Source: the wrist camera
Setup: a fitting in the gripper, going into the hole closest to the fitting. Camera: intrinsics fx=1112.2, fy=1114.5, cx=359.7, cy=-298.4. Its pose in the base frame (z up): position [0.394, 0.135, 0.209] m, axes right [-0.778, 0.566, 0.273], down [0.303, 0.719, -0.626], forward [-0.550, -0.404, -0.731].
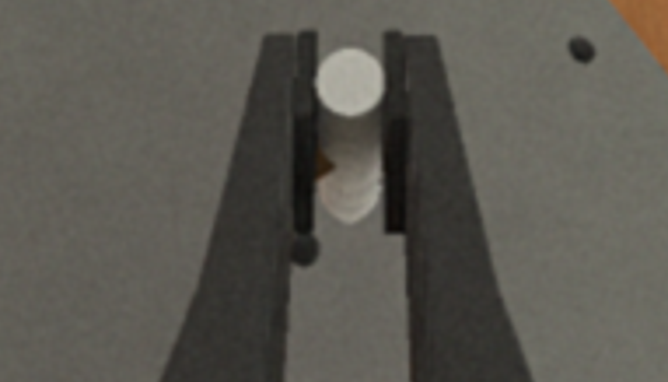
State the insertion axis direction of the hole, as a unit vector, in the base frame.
[0.00, 0.00, -1.00]
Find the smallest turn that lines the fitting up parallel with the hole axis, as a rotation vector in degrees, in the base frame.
[-8, -13, 0]
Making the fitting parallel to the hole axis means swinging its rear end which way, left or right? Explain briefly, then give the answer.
Tip at (349, 204)
30 mm back along its center line: (349, 136)
If it were straight, that would be at (410, 136)
The difference has a component of 58.2 px left
At about 7.38 px/mm, that's 58.2 / 7.38 = 7.9 mm
Its rear end leans asin(7.9 / 30) = 15° that way, so its tip points right
=> right
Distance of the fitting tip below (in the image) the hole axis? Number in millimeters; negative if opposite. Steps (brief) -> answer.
Tip at (349, 204), hole at (303, 248)
Gap along the axis ≈ 23.1 mm
Pushed straight in, it lands at (312, 245)
Its miss has a component of 3.1 px up in the image
Scale that way ≈ 6.52 px/mm
Offset = 3.1 / 6.52 = 0.5 mm
=> -0.5
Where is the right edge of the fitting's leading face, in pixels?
(366, 204)
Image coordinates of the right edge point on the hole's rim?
(320, 249)
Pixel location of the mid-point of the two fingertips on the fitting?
(350, 86)
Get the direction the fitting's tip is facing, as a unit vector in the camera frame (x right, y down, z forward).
[-0.01, 0.64, 0.77]
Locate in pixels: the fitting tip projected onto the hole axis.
(339, 206)
